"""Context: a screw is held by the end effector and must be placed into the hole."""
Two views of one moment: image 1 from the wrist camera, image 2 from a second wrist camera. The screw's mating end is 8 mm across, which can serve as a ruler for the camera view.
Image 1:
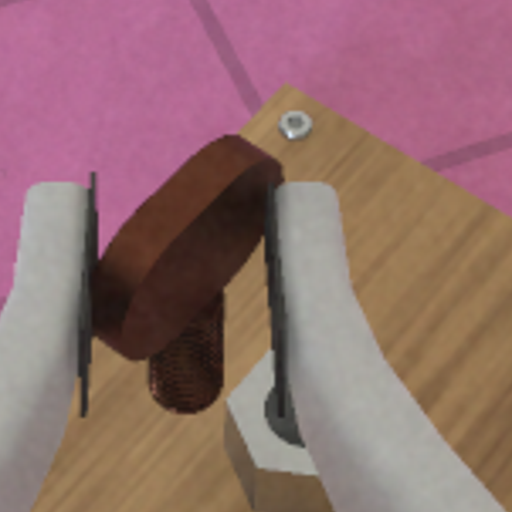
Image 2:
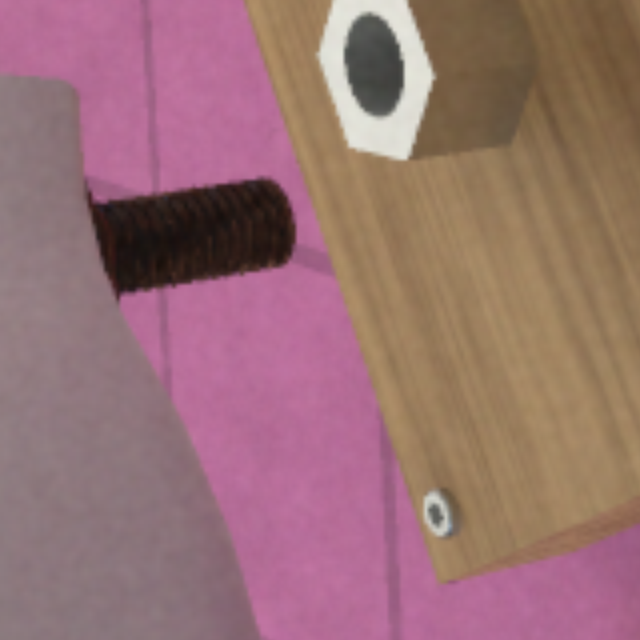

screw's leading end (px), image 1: (185, 383)
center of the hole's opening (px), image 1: (305, 410)
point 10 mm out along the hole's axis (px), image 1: (310, 363)
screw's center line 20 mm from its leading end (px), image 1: (185, 276)
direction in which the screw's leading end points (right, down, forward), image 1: [0.00, 0.67, 0.74]
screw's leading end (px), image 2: (273, 222)
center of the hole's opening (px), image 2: (373, 65)
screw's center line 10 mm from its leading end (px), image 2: (168, 239)
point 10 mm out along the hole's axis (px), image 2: (271, 79)
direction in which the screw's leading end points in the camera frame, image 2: [0.92, -0.09, 0.39]
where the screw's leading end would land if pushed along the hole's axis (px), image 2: (359, 208)
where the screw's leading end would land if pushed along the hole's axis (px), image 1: (185, 423)
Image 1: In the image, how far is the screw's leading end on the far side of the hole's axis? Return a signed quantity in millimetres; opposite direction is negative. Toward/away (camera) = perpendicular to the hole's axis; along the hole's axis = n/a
-2.6
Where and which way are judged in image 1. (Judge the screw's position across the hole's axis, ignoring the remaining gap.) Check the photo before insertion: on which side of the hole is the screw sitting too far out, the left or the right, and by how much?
The left, 12.9 mm
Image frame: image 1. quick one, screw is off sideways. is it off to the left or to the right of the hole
to the left
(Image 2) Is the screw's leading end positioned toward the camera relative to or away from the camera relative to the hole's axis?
away
